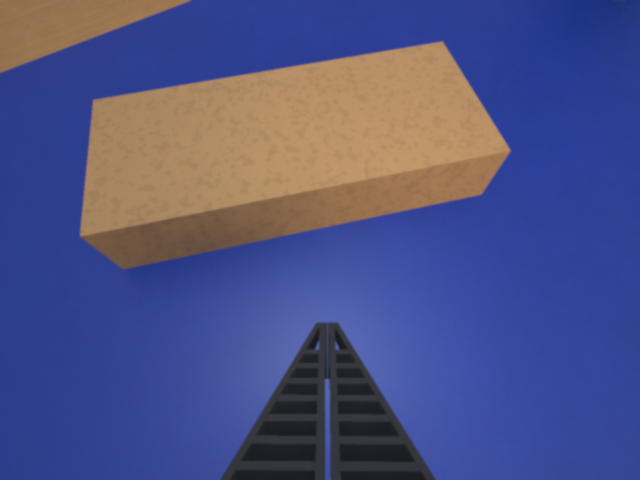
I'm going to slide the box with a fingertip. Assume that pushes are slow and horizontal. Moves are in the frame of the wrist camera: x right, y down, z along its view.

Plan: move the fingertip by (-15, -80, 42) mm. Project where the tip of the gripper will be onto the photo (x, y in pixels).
(294, 143)

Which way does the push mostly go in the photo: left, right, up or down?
up

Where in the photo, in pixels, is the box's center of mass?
(292, 148)

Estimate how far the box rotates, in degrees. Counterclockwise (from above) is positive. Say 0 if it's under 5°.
0

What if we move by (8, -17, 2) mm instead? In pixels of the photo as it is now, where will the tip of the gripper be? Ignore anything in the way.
(348, 281)

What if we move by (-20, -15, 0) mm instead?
(271, 287)

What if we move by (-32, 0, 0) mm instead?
(240, 328)

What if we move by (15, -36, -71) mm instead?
(422, 219)

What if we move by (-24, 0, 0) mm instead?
(261, 328)

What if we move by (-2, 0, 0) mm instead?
(320, 328)
